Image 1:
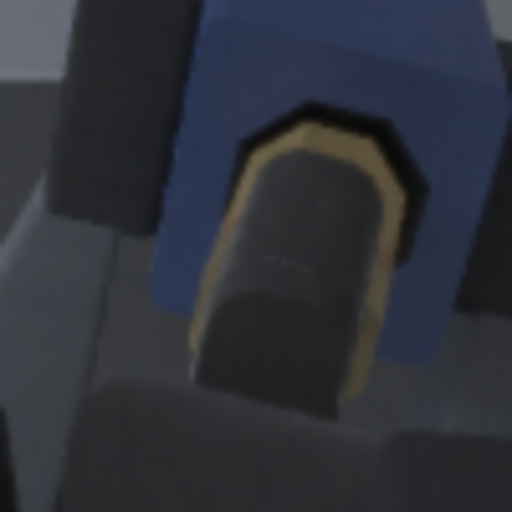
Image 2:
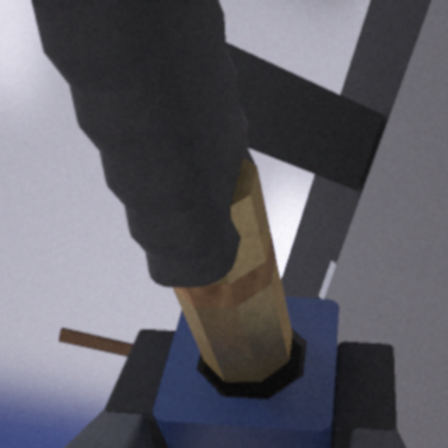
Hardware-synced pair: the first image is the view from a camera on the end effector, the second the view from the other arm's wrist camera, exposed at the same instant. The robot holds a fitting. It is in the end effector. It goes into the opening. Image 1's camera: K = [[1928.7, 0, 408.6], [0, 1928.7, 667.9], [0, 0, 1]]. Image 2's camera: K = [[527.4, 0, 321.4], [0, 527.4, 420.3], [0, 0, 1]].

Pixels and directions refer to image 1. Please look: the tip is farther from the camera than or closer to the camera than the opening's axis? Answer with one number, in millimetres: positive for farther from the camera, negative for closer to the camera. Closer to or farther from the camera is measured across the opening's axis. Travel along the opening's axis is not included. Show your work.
Image 1: tip at (322, 203), opening at (326, 202)
Image 2: tip at (249, 349), opening at (252, 355)
Let g be the gap along the axis, d the offset away from image 1's camera, and s the offset to the right in image 1
s ≈ -0.3 mm
In image 1 it looks 0.1 mm out along the axis: 0.37 g + 0.93 d = 0.1
In image 2 it looks 0.6 mm out along the axis: 0.64 g - 0.77 d + 0.01 s = 0.6
Solving: g = 0.7 mm, d = -0.2 mm
So: -0.2
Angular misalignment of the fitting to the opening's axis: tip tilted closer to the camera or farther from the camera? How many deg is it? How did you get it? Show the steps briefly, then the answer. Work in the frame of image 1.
Tip at (322, 203)
30 mm back along its center line: (262, 407)
If it were straight, that would be at (328, 434)
The difference has a component of 26.5 px closer to the camera
At about 17.92 px/mm, that's 26.5 / 17.92 = 1.5 mm
Its tail end leans asin(1.5 / 30) = 3° that way, so its tip points farther from the camera
So: 3 degrees farther
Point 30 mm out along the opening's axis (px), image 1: (333, 431)
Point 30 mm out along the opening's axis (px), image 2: (211, 75)
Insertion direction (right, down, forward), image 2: [-0.02, 0.53, 0.85]
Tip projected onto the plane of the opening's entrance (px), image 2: (250, 353)
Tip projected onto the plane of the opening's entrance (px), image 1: (321, 198)
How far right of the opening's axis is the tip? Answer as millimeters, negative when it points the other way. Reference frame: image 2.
-0.3
